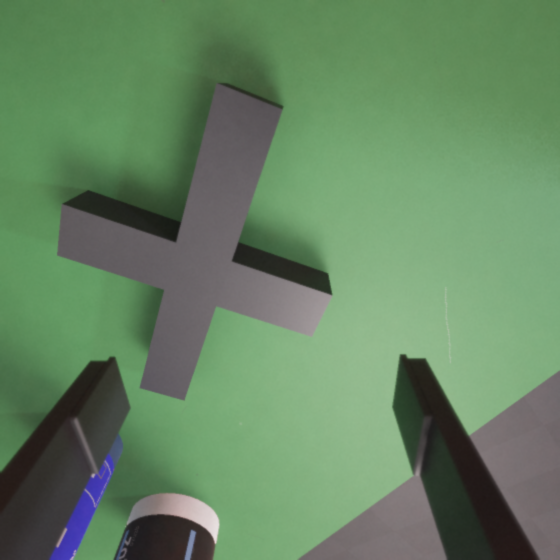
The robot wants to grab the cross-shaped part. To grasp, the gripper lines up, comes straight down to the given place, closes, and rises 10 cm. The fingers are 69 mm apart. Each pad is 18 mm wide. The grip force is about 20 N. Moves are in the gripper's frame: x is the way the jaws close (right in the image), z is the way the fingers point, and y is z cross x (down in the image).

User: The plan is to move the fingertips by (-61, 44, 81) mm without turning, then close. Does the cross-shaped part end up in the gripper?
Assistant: Yes.

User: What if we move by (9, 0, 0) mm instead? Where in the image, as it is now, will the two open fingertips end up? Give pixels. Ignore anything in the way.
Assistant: (159, 381) and (431, 379)

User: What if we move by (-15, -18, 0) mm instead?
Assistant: (46, 325) and (339, 321)

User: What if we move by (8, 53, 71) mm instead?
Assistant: (222, 361) and (364, 360)

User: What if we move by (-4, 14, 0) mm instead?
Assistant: (122, 421) and (375, 421)
